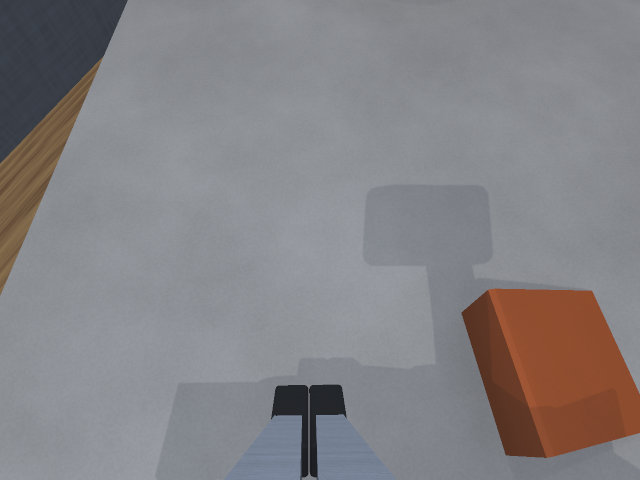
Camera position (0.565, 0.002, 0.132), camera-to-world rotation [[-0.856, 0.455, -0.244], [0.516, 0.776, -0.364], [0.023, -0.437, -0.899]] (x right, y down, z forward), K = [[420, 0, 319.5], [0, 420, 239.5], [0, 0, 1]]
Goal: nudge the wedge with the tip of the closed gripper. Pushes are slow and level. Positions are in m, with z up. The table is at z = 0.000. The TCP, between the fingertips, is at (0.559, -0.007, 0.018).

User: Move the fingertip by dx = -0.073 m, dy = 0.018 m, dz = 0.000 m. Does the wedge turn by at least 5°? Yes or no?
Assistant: Yes

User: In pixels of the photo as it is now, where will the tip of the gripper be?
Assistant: (564, 312)

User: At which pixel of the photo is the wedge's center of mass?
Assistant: (545, 366)

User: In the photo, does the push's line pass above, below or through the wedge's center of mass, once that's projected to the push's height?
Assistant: Above it
